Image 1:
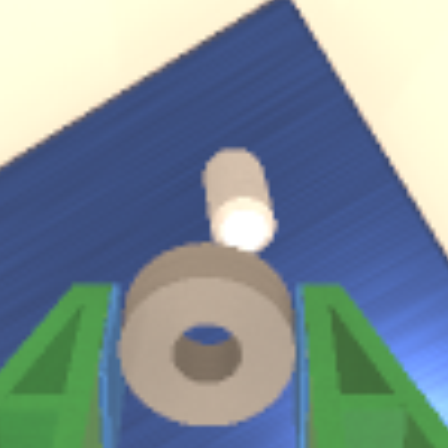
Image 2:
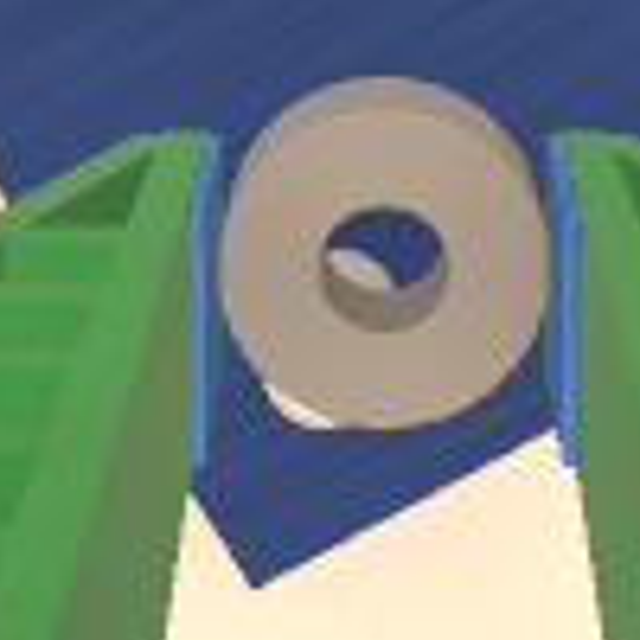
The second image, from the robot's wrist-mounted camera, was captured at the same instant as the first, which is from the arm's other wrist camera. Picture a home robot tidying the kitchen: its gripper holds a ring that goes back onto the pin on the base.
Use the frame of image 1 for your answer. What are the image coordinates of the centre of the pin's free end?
[244, 230]
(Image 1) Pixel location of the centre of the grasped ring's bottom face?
[208, 316]
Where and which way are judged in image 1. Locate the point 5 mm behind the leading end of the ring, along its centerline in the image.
[207, 337]
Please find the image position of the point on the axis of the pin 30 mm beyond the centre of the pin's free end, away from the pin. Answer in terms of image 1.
[268, 358]
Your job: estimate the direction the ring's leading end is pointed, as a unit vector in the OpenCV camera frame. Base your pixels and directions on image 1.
[0.00, -0.51, 0.86]
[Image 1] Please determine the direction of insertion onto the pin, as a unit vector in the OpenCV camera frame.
[-0.08, -0.50, 0.86]
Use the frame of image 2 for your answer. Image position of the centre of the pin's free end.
[318, 379]
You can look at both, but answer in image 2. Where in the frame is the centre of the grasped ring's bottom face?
[384, 229]
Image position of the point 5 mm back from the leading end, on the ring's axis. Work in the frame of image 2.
[384, 251]
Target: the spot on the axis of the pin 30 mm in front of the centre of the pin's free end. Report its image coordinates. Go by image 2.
[263, 562]
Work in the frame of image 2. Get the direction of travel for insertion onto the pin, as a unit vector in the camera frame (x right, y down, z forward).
[0.08, -0.18, 0.98]
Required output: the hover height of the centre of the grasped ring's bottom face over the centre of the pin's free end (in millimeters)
1
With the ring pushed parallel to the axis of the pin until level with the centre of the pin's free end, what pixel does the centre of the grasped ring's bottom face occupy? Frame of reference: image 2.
[385, 224]
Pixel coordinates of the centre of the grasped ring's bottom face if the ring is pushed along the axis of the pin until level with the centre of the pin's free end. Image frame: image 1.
[208, 311]
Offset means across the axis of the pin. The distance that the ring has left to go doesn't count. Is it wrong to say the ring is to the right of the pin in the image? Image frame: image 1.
Yes
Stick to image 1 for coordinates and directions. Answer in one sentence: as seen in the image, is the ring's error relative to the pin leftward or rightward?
Its error is leftward.
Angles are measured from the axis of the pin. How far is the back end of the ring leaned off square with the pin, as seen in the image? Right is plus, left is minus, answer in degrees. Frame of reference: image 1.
-5°
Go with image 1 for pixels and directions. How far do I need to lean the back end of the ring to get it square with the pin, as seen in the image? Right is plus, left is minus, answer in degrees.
5°
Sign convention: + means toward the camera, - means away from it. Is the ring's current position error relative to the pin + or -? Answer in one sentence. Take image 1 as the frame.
The error is -.
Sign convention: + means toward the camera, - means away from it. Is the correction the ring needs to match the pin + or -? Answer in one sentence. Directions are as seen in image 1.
The correction is +.
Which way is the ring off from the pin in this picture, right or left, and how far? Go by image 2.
Right, 1 mm
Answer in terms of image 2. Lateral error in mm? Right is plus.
1 mm
